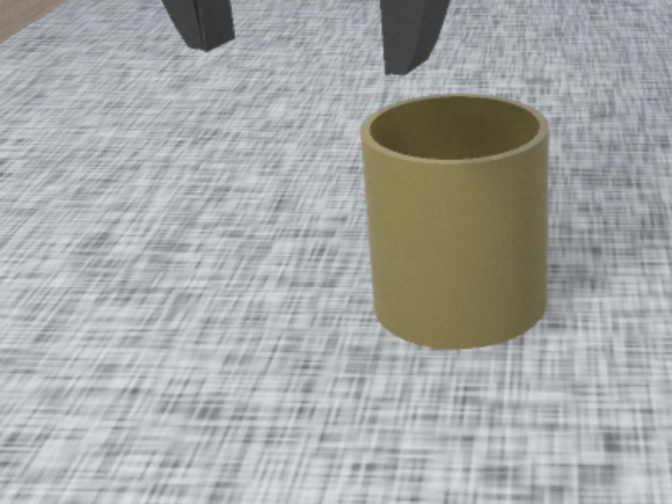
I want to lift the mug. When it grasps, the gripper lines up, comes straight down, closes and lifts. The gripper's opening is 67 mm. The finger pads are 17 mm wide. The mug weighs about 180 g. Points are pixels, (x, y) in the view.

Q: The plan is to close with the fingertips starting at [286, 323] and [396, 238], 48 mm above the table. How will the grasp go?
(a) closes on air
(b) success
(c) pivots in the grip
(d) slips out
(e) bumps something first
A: e
